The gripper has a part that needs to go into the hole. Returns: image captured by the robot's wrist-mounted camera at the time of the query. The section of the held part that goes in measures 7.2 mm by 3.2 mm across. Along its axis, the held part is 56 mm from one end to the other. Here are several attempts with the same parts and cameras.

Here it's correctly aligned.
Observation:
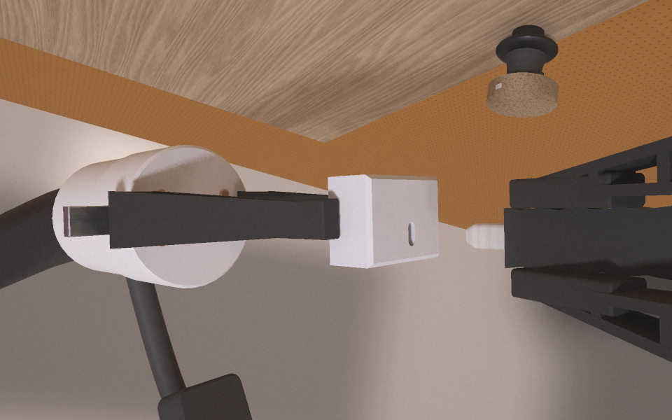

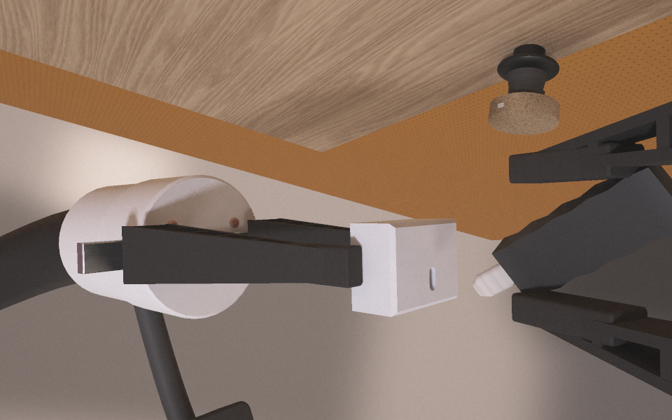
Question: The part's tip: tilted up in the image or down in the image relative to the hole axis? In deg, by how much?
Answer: down, 28°
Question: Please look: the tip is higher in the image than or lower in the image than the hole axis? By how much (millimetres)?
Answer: lower, 2 mm
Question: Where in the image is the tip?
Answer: (477, 289)
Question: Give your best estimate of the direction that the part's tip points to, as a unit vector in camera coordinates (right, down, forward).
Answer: [-0.59, 0.49, 0.64]
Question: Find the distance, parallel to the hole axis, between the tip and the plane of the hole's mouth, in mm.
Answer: 18 mm

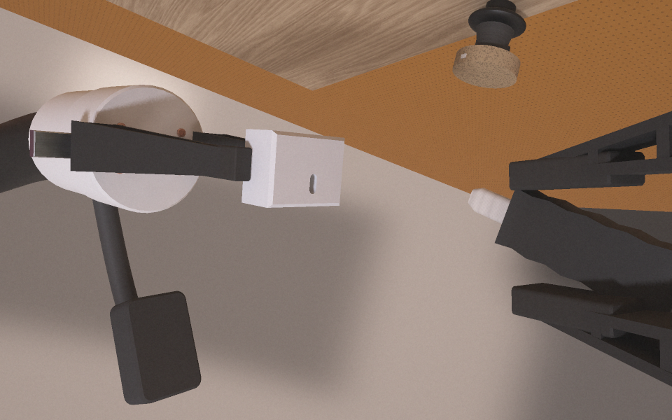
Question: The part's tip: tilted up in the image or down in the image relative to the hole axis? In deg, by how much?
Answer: up, 15°
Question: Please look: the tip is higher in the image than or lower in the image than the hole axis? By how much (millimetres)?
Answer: higher, 3 mm
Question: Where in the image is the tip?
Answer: (471, 196)
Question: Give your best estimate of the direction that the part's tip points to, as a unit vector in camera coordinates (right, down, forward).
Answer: [-0.67, -0.38, 0.63]
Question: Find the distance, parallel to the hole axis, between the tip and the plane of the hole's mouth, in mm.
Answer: 68 mm

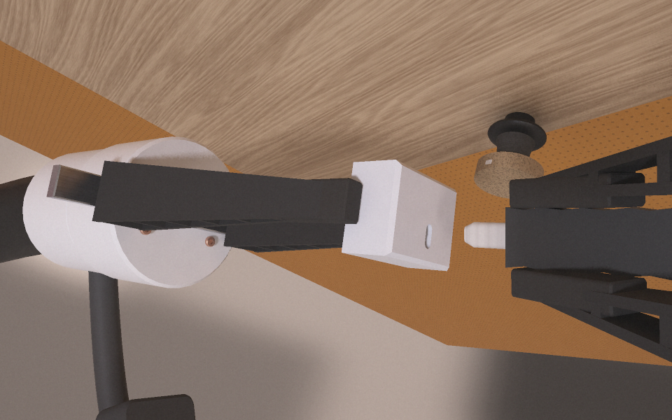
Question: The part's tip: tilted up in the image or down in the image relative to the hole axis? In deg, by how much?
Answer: 0°
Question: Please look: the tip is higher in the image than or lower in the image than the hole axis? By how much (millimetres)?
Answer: higher, 1 mm
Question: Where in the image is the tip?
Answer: (465, 234)
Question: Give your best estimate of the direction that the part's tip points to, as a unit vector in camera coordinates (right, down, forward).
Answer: [-0.77, -0.01, 0.63]
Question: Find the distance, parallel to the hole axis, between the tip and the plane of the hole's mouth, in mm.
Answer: 12 mm

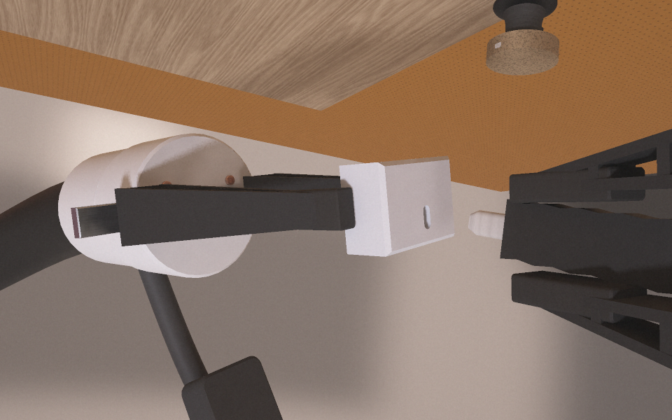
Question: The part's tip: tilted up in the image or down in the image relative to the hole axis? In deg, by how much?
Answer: up, 8°
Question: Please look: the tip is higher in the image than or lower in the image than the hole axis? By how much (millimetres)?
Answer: lower, 1 mm
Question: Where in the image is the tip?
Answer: (470, 221)
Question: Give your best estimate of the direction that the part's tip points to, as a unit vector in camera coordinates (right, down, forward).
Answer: [-0.66, -0.13, 0.74]
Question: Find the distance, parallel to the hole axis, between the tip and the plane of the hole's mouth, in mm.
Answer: 16 mm

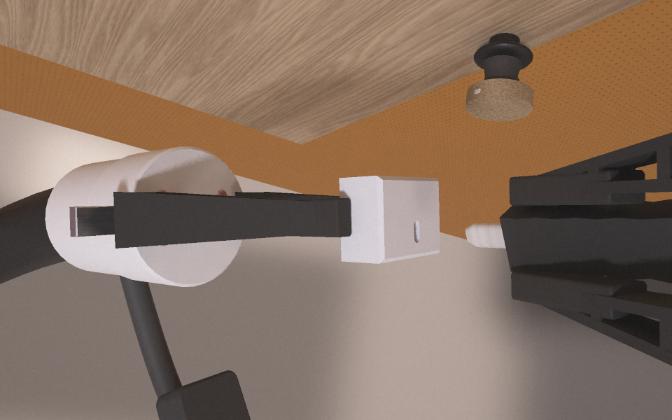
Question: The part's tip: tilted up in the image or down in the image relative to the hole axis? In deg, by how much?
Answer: 0°
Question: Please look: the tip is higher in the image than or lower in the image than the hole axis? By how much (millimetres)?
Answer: lower, 1 mm
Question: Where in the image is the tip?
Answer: (468, 235)
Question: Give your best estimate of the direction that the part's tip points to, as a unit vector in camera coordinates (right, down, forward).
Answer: [-0.72, 0.01, 0.69]
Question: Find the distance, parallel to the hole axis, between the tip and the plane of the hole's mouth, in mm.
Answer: 24 mm

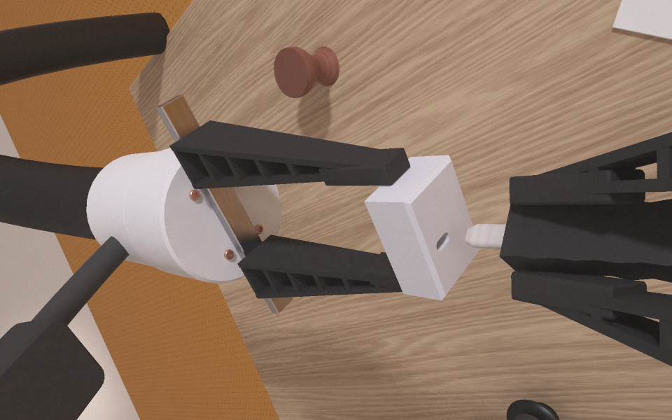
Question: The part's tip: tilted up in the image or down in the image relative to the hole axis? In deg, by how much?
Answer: down, 2°
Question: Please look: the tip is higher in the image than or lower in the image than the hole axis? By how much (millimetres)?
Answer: higher, 2 mm
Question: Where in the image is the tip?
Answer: (468, 235)
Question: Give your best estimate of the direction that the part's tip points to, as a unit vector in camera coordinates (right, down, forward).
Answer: [-0.72, 0.01, 0.69]
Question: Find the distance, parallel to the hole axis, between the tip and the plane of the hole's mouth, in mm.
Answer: 11 mm

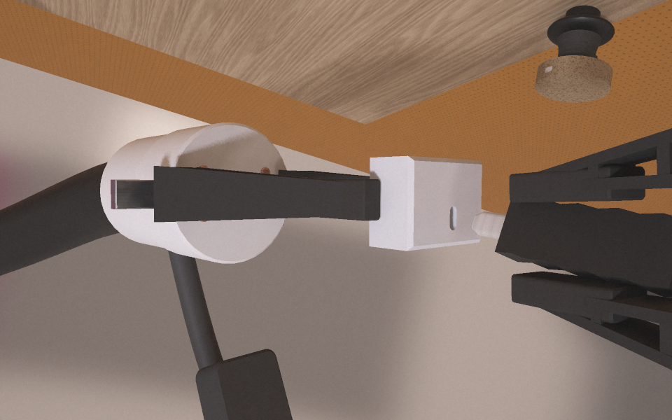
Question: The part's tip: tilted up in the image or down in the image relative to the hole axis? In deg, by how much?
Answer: up, 5°
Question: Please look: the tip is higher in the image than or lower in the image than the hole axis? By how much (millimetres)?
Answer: lower, 1 mm
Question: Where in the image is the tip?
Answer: (475, 222)
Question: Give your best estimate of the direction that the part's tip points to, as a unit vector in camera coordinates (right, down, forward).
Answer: [-0.57, -0.12, 0.81]
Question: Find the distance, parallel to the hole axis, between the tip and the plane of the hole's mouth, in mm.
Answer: 10 mm
